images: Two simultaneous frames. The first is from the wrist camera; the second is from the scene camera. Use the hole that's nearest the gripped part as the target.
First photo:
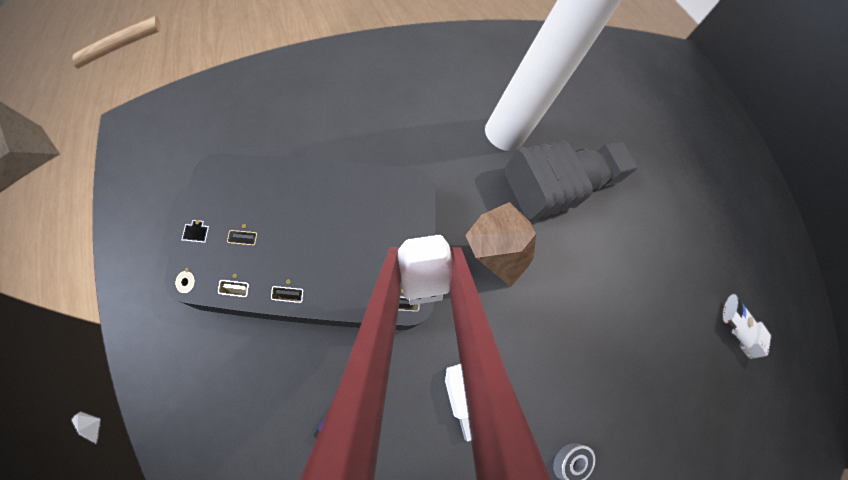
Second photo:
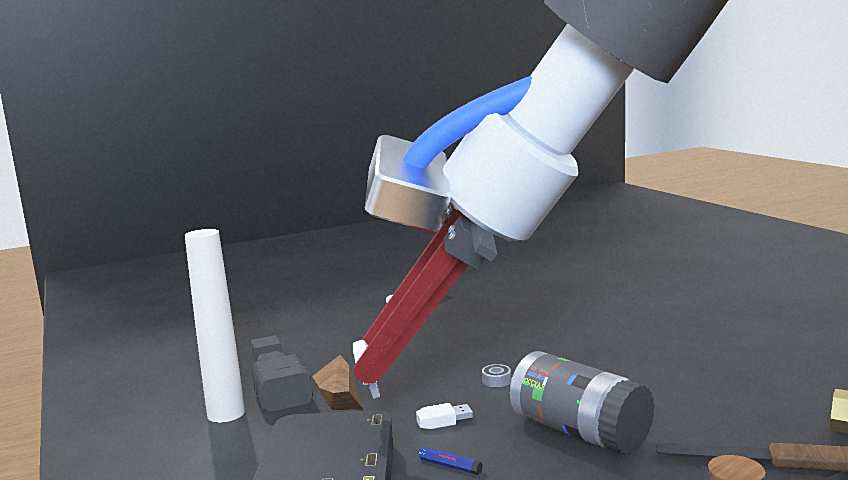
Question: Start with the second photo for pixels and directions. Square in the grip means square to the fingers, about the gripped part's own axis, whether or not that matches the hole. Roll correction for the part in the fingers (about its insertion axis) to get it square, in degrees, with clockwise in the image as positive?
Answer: 10°
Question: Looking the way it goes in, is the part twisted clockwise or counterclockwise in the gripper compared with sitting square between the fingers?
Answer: It's twisted counterclockwise in the gripper.
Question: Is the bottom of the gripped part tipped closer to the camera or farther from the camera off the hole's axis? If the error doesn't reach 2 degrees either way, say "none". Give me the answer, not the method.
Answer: Farther
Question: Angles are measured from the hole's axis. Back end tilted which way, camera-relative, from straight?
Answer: Toward the camera.
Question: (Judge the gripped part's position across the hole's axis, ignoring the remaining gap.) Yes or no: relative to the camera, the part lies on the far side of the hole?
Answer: Yes
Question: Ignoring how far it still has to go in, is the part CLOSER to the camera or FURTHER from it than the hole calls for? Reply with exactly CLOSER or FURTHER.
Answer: FURTHER
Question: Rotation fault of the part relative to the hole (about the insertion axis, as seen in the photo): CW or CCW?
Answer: CCW
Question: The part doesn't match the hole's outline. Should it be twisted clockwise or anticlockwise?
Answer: clockwise
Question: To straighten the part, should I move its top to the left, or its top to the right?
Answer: Top to the right
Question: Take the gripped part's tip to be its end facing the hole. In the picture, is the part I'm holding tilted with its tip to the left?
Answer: No
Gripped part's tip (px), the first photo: [425, 297]
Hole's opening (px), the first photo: [403, 303]
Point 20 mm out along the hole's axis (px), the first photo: [410, 294]
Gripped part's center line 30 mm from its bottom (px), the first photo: [425, 258]
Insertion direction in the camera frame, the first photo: [-0.19, 0.34, 0.92]
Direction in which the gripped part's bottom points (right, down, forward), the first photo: [0.00, 0.52, 0.85]
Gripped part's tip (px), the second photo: [375, 392]
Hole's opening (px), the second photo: [376, 419]
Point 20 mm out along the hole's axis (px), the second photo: [374, 390]
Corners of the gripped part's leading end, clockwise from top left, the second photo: [370, 388], [377, 386], [380, 396], [373, 399]
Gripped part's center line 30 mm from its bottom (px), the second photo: [361, 353]
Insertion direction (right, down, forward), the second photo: [0.06, 0.96, 0.26]
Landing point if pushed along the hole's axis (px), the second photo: [377, 415]
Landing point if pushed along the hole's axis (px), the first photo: [418, 304]
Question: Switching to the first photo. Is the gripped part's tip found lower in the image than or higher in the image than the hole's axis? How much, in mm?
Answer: 0 mm
